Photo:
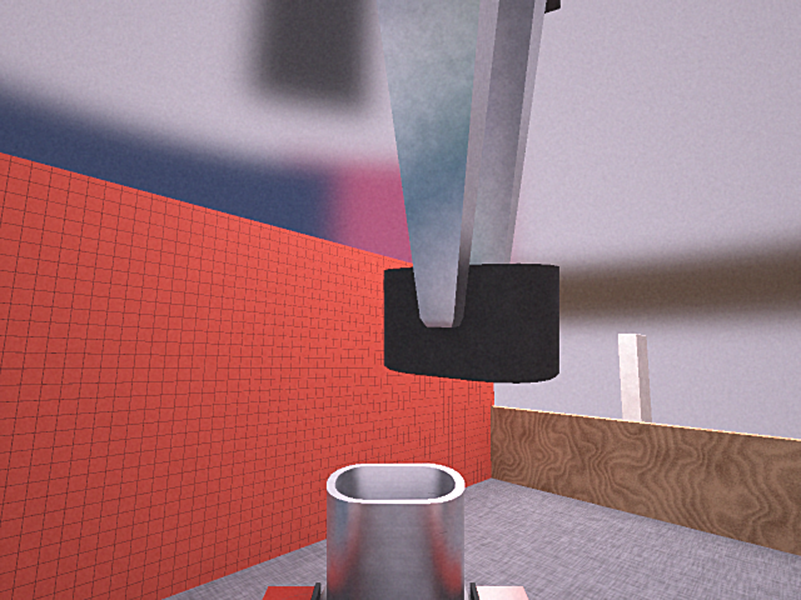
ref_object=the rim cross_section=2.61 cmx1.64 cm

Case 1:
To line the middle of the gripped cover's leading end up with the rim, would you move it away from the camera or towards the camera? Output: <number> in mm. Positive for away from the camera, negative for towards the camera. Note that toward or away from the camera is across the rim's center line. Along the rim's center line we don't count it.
3.9
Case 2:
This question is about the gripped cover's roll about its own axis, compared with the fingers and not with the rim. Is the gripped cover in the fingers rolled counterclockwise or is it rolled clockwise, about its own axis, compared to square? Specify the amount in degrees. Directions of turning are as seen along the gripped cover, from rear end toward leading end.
2° clockwise
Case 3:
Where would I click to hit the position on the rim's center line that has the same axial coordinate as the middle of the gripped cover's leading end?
(395, 363)
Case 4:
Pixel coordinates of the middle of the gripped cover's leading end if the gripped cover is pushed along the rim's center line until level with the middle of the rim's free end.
(466, 493)
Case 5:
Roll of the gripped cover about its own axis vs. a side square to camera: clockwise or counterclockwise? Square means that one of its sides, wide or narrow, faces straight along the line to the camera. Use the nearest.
Clockwise
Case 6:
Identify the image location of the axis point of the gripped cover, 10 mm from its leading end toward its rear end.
(467, 312)
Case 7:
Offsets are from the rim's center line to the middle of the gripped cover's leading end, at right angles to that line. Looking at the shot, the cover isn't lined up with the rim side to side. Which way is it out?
Right
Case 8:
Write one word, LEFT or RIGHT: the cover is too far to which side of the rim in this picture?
RIGHT
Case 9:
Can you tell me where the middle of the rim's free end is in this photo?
(395, 481)
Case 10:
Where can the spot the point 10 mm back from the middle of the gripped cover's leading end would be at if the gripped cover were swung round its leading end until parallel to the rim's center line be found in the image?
(467, 312)
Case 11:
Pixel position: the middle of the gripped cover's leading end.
(466, 368)
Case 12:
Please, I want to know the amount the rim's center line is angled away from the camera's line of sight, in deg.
65
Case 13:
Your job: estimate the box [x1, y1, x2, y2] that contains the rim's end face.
[326, 463, 464, 502]
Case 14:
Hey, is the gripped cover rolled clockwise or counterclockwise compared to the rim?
Clockwise
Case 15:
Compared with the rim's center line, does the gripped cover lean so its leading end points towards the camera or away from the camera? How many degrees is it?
0°
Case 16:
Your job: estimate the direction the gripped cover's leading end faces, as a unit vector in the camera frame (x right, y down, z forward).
[0.00, 1.00, 0.01]
